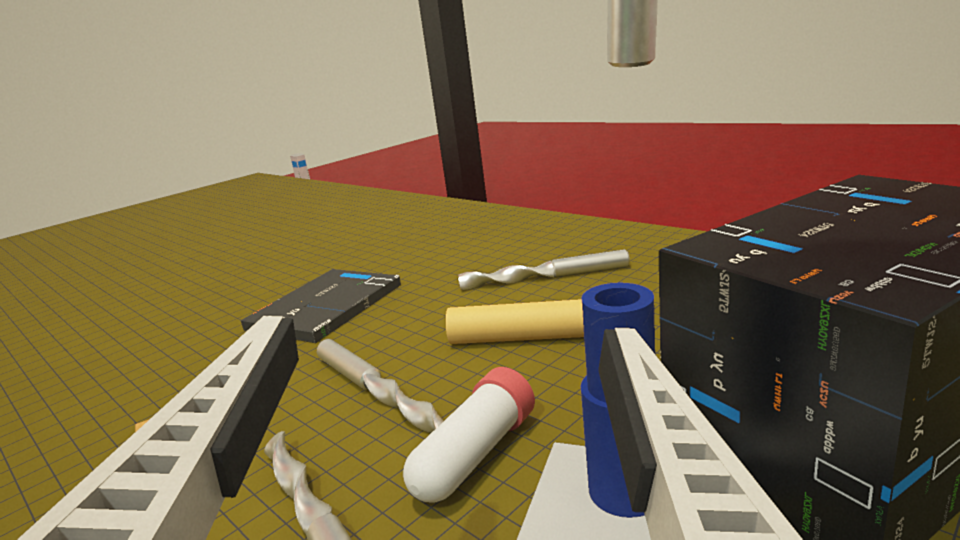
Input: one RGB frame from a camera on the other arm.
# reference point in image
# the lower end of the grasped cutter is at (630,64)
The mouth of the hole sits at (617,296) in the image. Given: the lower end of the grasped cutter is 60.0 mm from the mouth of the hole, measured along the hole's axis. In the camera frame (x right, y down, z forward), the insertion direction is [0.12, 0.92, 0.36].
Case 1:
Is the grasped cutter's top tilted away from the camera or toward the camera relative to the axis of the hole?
Toward

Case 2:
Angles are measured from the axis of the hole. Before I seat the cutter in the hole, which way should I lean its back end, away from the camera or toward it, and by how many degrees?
Away from the camera, by 5 degrees.

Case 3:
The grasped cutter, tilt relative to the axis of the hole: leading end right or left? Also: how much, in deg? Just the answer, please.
3° left

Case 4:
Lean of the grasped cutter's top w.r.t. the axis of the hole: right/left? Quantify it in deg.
3° right

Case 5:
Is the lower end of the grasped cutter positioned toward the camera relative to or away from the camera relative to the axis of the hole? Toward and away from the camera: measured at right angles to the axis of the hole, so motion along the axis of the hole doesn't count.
Away

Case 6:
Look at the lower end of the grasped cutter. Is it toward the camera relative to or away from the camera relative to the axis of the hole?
Away
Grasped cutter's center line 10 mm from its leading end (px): (631,20)
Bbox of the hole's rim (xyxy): [594, 287, 640, 306]
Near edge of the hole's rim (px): (617,306)
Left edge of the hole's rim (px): (594,297)
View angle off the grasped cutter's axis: 81°
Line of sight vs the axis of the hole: 65°
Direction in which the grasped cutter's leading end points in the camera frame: [0.08, 0.89, 0.45]
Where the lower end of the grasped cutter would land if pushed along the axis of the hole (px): (638,287)
